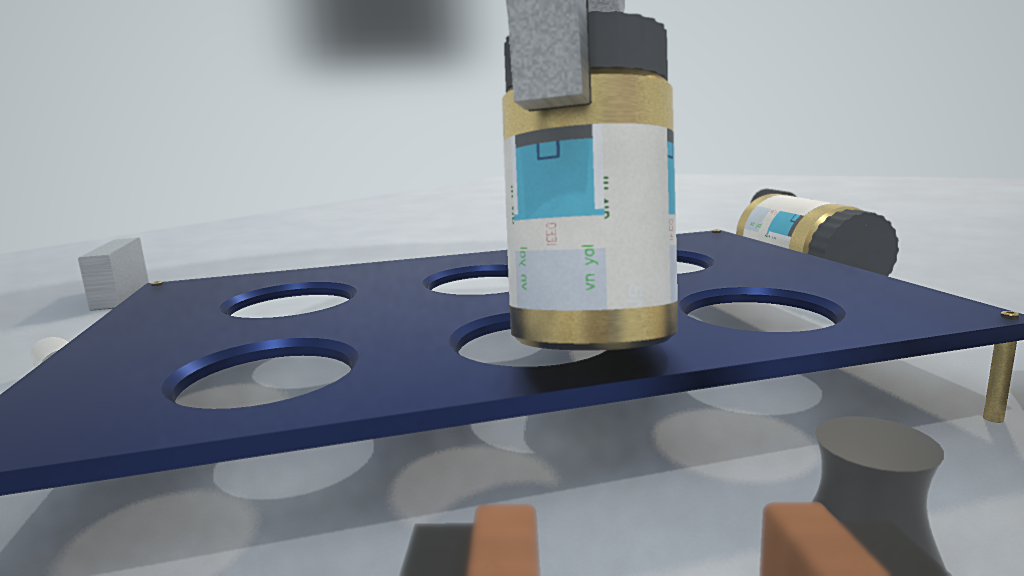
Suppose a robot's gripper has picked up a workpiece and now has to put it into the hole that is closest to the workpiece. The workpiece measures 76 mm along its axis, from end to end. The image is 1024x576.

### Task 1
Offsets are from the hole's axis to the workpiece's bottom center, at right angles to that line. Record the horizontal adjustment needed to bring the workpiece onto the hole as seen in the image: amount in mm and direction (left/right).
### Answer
16.4 mm left
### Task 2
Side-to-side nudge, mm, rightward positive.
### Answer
-16.4 mm
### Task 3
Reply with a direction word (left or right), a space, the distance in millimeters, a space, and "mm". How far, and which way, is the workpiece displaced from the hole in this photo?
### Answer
right 16.4 mm
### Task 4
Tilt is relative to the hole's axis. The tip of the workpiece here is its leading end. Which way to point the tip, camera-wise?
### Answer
Away from the camera.
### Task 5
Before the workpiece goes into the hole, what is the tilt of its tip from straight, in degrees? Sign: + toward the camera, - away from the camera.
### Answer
+11°
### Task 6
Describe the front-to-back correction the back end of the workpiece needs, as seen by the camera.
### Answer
Leaning toward the camera
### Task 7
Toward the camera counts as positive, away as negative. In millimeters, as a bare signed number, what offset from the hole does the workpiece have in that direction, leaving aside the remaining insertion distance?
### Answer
14.3
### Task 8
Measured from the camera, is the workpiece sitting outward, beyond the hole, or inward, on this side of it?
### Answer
Inward
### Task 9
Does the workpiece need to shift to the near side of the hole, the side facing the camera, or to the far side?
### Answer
far
